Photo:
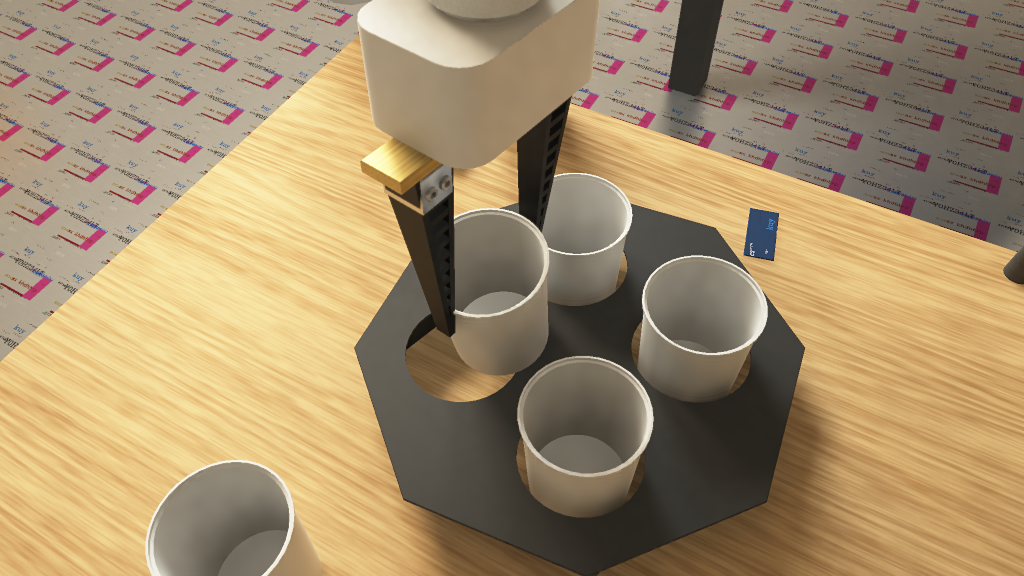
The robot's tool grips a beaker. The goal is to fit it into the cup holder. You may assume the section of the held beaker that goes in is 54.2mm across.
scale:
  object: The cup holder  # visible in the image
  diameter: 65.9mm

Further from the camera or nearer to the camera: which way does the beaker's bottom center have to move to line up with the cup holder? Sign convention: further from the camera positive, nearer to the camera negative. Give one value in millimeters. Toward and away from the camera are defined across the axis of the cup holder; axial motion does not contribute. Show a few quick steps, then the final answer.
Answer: Bottom at [500, 331], cup holder at [463, 350]
Gap along the axis ≈ 3.6 mm
Pushed straight in, it lands at [501, 335]
Its miss has a component of 10.9 px further from the camera
Scale that way ≈ 1.47 px/mm
Offset = 10.9 / 1.47 = 7.4 mm
So: -7.4
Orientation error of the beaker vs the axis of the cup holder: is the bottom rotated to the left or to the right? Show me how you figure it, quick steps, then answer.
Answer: Bottom at [500, 331]
50 mm back along its center line: [490, 286]
If it were straight, that would be at [497, 277]
The difference has a component of 7.8 px to the left
At about 1.94 px/mm, that's 7.8 / 1.94 = 4.0 mm
Its back end leans asin(4.0 / 50) = 5° that way, so its bottom points to the right
So: right
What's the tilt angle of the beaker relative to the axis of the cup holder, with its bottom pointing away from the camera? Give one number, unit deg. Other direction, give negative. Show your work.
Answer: If it were straight, the beaker would be seen about 34° from end-on
It's seen about 29° from end-on
Its back end leans 34 - 29 = 5° nearer to the camera, so its bottom points further from the camera
So: 5
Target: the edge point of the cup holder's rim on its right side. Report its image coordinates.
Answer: [521, 344]
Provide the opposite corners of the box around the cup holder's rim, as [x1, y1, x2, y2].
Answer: [405, 303, 521, 401]
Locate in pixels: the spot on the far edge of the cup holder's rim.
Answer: [459, 303]
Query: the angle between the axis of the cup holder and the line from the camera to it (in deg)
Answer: 33 degrees
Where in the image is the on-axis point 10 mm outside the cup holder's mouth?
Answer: [462, 340]
